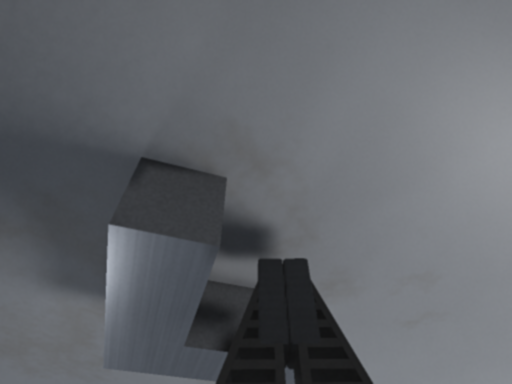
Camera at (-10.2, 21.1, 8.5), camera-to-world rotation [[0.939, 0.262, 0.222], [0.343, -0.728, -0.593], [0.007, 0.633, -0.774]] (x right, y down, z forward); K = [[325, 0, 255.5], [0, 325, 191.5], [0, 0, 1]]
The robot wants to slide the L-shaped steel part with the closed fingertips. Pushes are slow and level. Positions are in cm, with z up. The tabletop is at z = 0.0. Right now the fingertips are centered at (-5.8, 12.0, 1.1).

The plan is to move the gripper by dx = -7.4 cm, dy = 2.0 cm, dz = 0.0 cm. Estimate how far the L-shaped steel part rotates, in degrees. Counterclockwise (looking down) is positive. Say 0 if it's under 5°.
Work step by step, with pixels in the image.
The push goes from (281, 273) to (70, 179).
In the image, it goes mostly left.
The center of mass is at (194, 304). Projected to the push's height, it's at (195, 294).
The push's line passes above the center of mass.
Pushing left, above the center of mass, turns it counterclockwise.
Answer: 45

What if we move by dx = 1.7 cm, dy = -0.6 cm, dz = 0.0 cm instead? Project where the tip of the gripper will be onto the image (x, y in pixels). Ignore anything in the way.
(316, 290)

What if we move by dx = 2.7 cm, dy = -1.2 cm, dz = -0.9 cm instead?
(326, 285)
